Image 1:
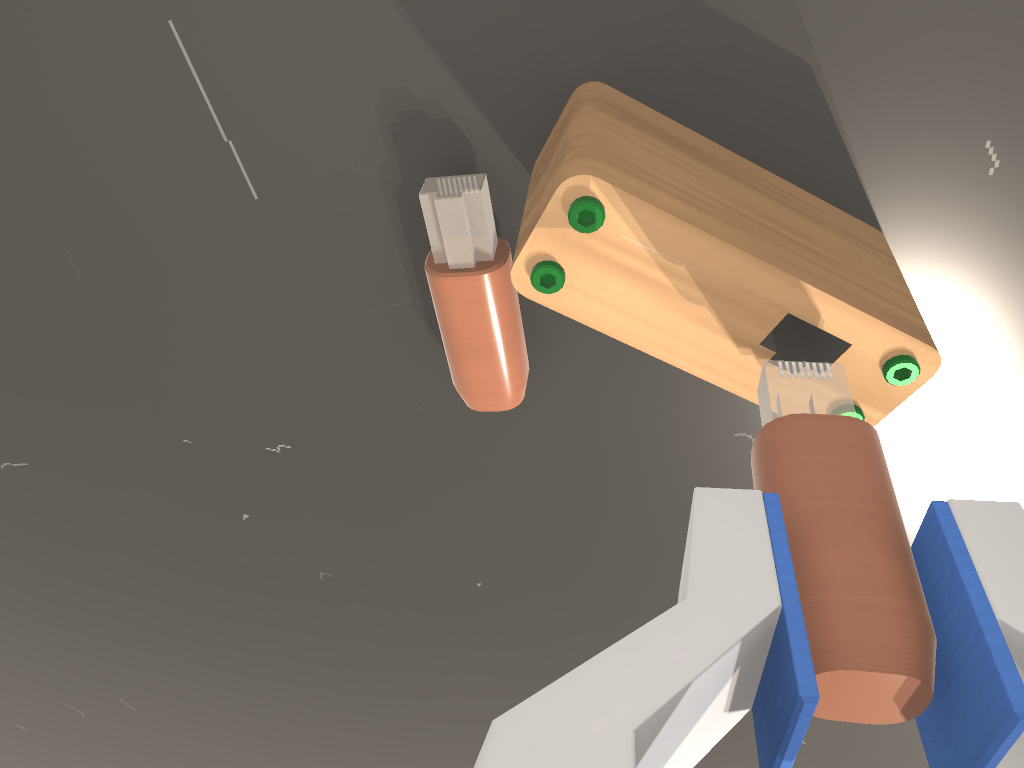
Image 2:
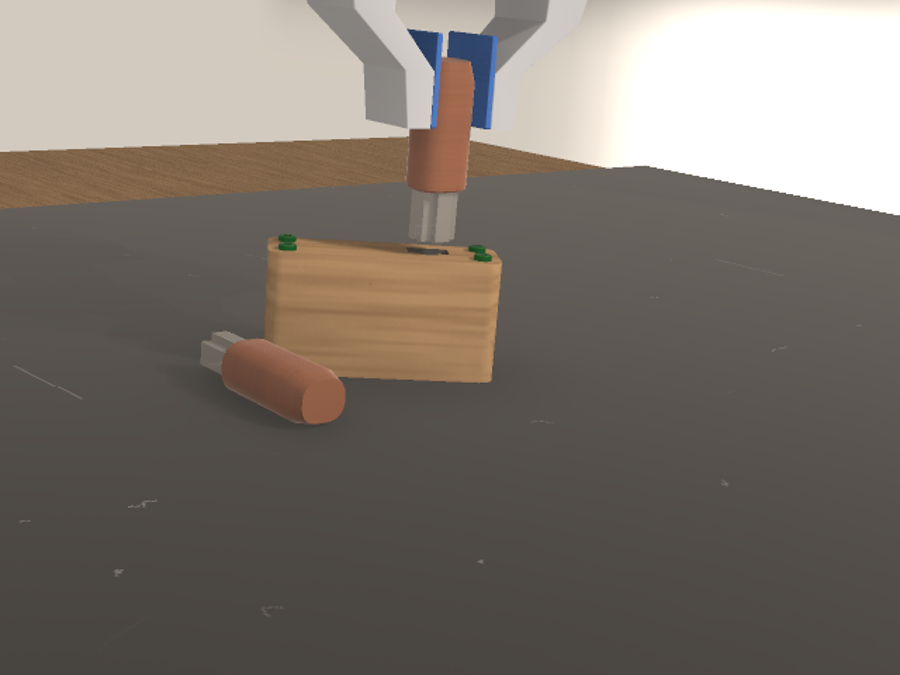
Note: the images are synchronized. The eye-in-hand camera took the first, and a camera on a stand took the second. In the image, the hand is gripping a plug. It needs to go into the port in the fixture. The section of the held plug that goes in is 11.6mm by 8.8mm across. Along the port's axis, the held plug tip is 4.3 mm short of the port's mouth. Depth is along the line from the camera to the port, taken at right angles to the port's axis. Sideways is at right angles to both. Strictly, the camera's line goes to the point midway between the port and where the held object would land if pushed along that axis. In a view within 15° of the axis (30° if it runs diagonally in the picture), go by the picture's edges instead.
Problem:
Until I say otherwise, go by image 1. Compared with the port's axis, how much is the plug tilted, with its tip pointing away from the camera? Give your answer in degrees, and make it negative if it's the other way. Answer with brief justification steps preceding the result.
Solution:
If it were straight, the plug would be seen about 42° from end-on
It's seen about 43° from end-on
Its rear end leans 43 - 42 = 1° away from the camera, so its tip points toward the camera
So: -1

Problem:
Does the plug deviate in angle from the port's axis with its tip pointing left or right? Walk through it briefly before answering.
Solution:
Tip at (798, 376)
50 mm back along its center line: (859, 683)
If it were straight, that would be at (871, 676)
The difference has a component of 14.2 px left
At about 9.88 px/mm, that's 14.2 / 9.88 = 1.4 mm
Its rear end leans asin(1.4 / 50) = 2° that way, so its tip points right
So: right

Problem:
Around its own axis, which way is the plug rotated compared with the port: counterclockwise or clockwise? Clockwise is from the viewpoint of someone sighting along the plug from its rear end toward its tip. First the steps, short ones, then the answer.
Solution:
Across its tip, its midline runs from (760, 374) to (837, 378)
Matched to the port, that would run from (767, 361) to (829, 391)
So it's rolled about 28° counterclockwise
So: counterclockwise

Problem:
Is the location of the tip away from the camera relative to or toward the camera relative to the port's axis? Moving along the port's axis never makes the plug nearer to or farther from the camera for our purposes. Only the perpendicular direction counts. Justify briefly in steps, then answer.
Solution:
Image 1: tip at (798, 376), port at (805, 344)
Image 2: tip at (431, 238), port at (427, 251)
Let g be the gap along the axis, d the offset away from image 1's camera, and s the offset to the right in image 1
s ≈ -2.1 mm
In image 1 it looks 4.6 mm out along the axis: 0.64 g + 0.77 d + 0.01 s = 4.6
In image 2 it looks 3.7 mm out along the axis: 0.98 g - 0.11 d + 0.16 s = 3.7
Solving: g = 4.4 mm, d = 2.4 mm
So: away

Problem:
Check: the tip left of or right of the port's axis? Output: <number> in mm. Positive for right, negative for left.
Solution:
-2.1
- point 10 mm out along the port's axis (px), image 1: (816, 386)
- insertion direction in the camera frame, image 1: [0.12, -0.65, 0.75]
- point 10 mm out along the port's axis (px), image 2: (430, 217)
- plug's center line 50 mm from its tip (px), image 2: (445, 65)
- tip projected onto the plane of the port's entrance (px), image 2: (430, 253)
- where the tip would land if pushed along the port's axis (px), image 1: (794, 358)
